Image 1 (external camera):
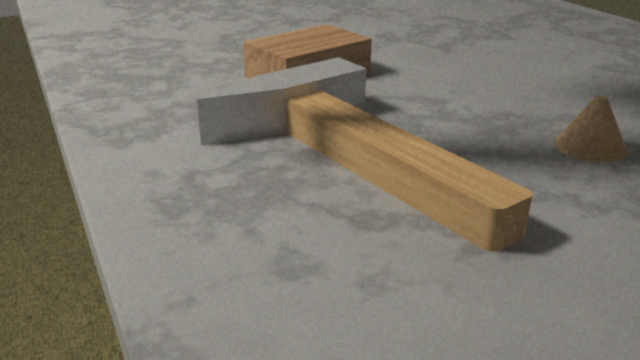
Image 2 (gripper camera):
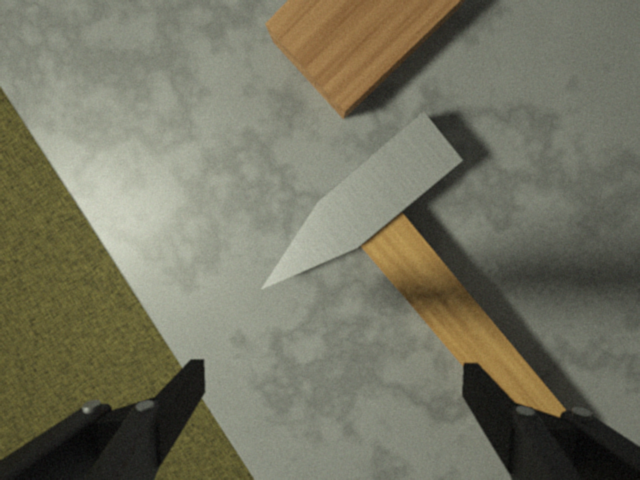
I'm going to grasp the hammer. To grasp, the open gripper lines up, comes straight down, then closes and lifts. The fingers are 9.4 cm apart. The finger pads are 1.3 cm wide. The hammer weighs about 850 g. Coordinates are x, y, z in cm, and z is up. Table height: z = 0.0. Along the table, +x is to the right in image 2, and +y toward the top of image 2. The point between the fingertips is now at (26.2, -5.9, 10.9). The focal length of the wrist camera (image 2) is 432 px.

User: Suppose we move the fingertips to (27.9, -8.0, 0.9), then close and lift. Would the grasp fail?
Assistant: Yes
